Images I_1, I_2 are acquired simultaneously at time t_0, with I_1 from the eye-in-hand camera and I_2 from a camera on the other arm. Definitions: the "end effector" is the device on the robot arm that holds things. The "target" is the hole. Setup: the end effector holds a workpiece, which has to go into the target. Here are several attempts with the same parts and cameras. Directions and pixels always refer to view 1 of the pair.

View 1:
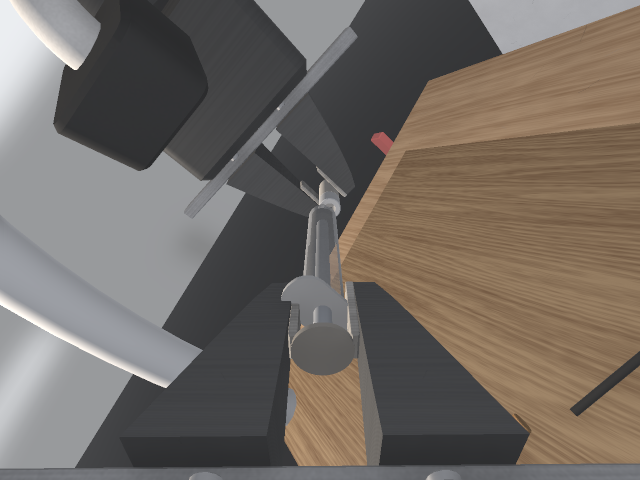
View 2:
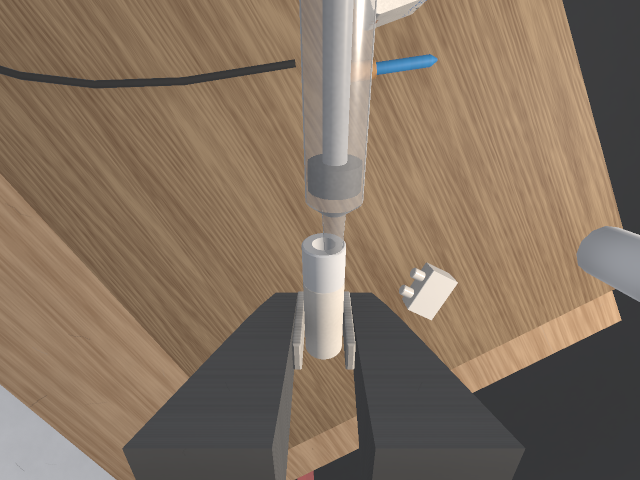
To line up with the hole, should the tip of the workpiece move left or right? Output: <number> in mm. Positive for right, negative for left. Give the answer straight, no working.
3.7
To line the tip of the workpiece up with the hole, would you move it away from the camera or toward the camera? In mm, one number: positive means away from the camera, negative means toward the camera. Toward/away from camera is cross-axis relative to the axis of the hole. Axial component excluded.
0.6
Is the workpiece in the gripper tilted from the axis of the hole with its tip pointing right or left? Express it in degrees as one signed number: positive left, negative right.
0
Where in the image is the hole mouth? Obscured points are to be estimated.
[329, 208]

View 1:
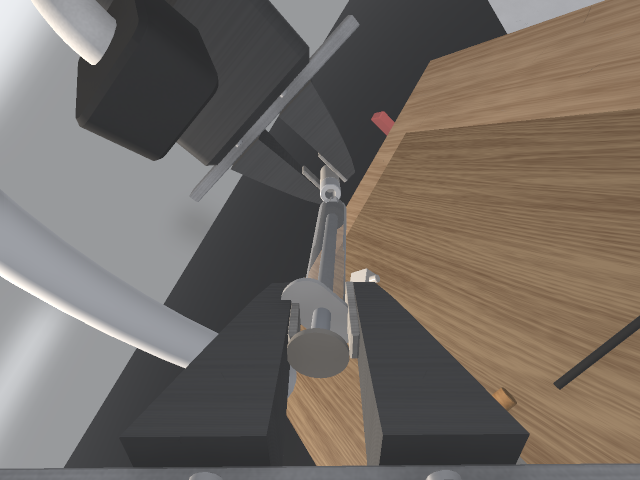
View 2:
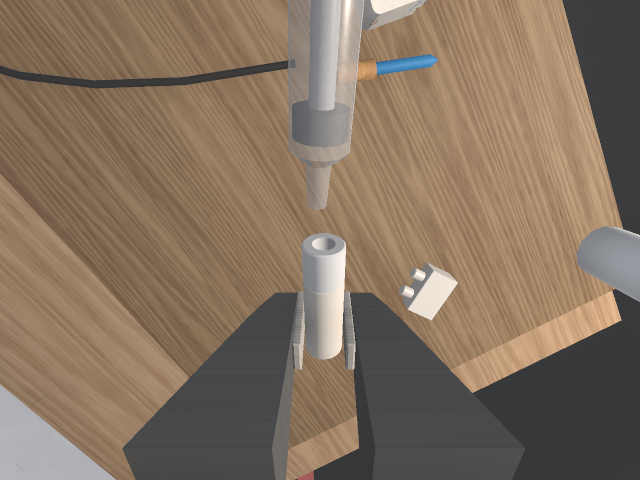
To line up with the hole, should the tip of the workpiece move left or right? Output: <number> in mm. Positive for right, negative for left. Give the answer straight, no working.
-1.5
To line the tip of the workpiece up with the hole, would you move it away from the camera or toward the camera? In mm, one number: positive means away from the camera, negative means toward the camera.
0.7
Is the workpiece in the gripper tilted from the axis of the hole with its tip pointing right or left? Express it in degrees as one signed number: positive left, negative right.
-4
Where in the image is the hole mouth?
[330, 194]

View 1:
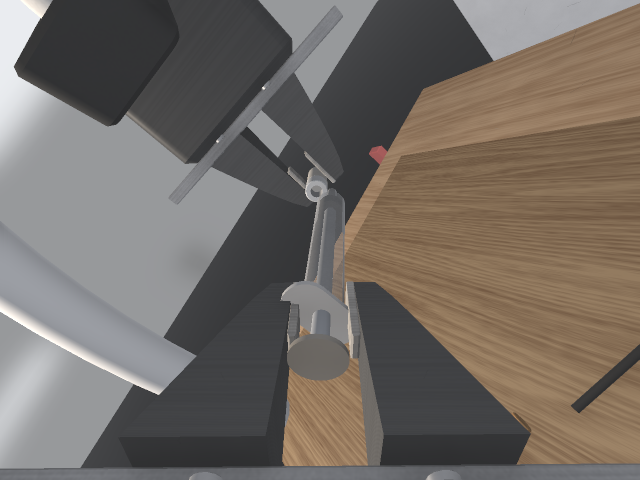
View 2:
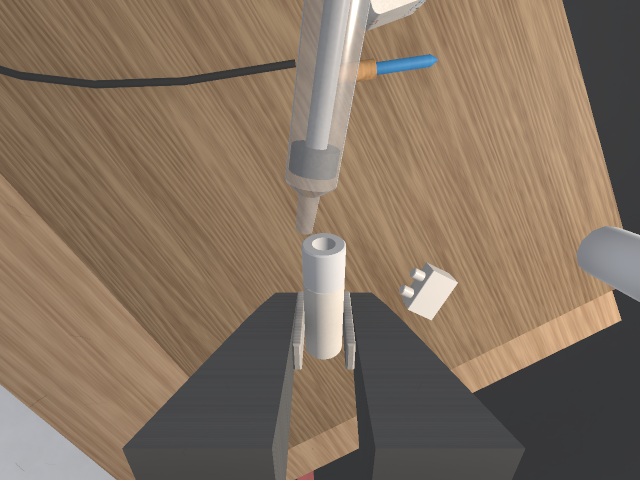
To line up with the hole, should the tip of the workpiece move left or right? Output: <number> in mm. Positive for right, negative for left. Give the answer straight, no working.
-7.6
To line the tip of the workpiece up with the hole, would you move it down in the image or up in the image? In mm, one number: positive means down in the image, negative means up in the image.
-0.3
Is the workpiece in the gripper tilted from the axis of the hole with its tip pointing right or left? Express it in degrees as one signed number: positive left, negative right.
-3
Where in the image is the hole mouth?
[316, 191]
